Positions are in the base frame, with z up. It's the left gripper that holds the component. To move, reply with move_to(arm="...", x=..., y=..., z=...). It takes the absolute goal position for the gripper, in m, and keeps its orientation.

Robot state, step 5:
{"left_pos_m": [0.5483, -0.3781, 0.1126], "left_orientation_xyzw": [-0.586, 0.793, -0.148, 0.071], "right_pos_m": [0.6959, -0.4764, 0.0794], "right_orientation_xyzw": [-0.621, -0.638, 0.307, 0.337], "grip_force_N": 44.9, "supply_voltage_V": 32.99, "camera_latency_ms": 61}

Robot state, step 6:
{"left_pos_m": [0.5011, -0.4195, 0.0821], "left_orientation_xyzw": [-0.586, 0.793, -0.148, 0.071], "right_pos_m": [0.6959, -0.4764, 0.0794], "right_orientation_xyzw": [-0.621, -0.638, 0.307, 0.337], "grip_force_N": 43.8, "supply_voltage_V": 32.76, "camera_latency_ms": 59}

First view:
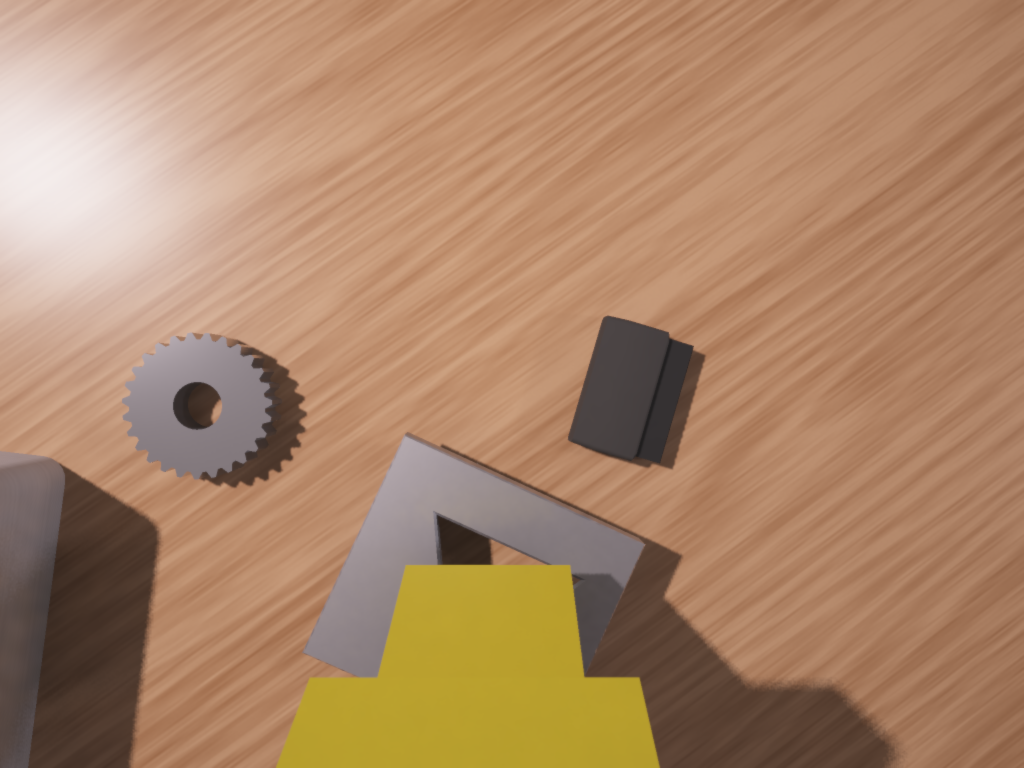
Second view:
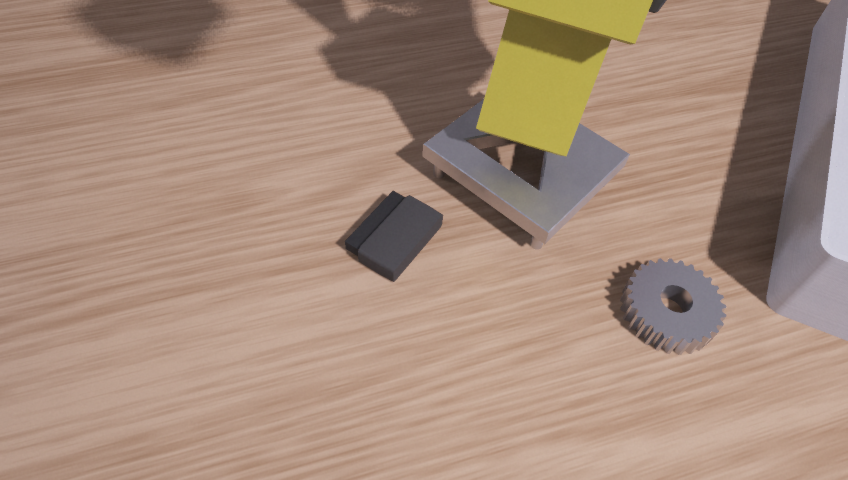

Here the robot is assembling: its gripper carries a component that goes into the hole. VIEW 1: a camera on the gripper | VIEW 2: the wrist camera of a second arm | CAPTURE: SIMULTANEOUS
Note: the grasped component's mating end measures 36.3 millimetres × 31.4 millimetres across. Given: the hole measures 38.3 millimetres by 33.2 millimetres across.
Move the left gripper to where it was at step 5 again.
move_to(arm="left", x=0.5483, y=-0.3781, z=0.1126)
